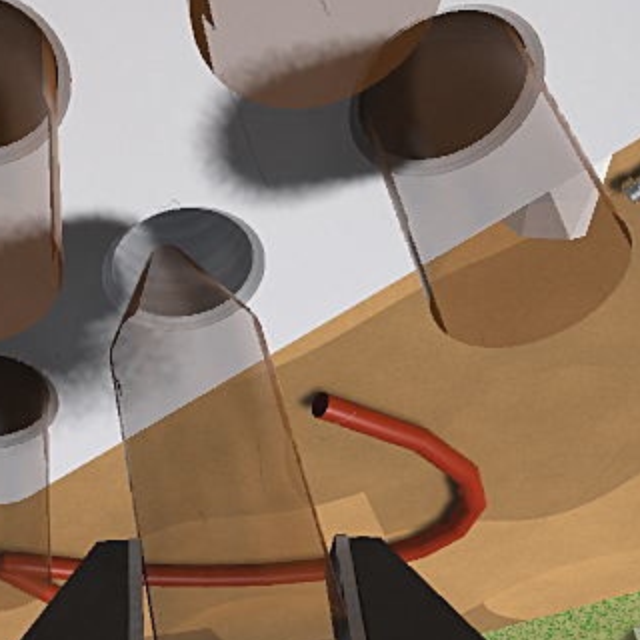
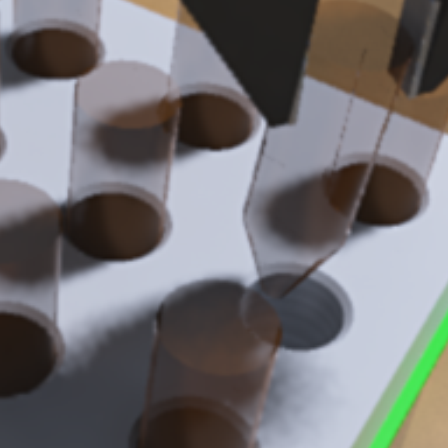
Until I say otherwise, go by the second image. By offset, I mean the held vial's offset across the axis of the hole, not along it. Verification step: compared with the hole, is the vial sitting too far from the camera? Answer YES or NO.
YES
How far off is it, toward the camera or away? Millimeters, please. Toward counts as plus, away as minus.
-2 mm
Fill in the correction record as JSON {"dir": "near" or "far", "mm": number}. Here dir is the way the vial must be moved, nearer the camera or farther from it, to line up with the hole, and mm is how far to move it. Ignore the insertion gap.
{"dir": "near", "mm": 2}
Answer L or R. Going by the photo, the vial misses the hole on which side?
L
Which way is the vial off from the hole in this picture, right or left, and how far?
Left, 5 mm
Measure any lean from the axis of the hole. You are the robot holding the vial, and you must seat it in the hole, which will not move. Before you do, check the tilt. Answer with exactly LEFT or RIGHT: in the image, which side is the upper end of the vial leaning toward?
RIGHT
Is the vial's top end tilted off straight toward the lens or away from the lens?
Away from the lens, 2 degrees.
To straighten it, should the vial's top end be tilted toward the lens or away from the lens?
Toward the lens, 2 degrees.
